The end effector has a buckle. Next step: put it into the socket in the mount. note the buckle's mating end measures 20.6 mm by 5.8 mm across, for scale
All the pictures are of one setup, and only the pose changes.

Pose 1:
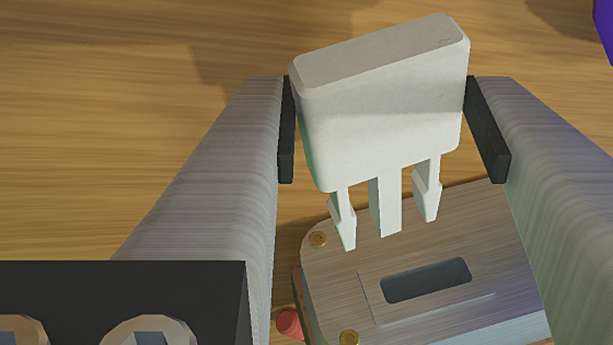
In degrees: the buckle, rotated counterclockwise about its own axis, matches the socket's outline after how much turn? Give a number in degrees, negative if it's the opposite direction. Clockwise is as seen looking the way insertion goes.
-2.8
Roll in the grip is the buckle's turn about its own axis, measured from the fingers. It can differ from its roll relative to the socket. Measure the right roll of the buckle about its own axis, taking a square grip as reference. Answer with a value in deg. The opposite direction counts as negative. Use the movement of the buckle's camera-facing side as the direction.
18.3
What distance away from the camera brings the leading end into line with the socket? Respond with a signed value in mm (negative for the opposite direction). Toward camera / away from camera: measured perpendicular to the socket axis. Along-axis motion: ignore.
5.9

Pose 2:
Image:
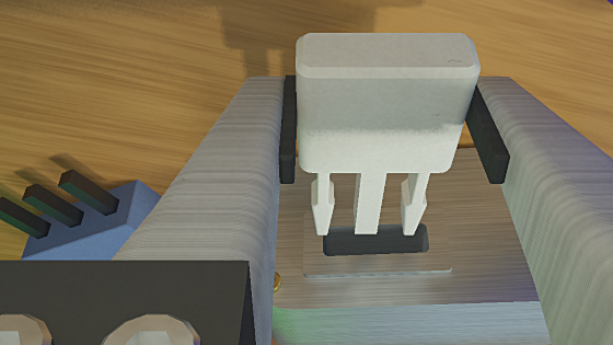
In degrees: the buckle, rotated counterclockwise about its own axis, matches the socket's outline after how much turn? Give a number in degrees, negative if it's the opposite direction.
0.0
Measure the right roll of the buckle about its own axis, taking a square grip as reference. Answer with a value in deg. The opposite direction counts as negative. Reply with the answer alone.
0.0
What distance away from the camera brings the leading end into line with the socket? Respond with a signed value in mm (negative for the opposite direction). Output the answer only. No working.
0.9
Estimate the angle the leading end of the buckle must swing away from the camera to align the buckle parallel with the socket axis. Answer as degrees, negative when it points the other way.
0.4

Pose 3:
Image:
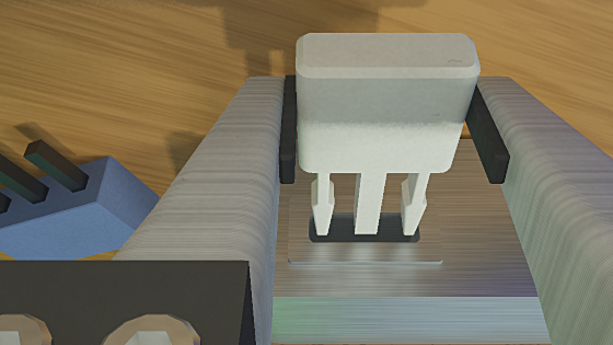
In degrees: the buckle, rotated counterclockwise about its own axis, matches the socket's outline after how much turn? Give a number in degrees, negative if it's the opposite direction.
0.0
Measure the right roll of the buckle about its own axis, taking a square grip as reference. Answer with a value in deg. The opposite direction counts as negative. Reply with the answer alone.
0.0
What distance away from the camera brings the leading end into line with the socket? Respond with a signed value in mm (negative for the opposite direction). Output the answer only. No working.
0.0
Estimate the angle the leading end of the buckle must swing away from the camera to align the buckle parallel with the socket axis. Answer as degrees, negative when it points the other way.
0.0

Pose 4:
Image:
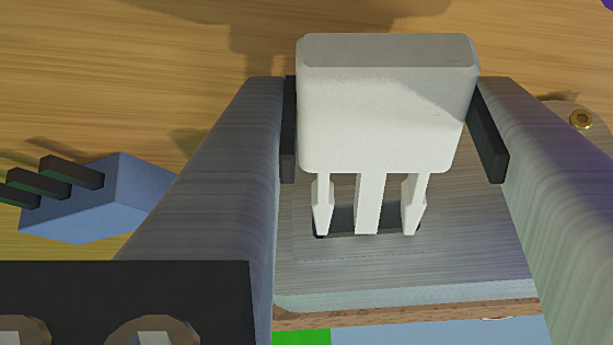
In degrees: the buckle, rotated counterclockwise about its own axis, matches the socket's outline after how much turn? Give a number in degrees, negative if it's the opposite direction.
1.7
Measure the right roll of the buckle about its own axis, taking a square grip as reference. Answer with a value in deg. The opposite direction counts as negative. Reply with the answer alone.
0.0
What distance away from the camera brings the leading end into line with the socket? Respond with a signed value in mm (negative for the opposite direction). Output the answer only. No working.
1.8
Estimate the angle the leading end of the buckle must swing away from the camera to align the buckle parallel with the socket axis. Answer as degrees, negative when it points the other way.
13.5
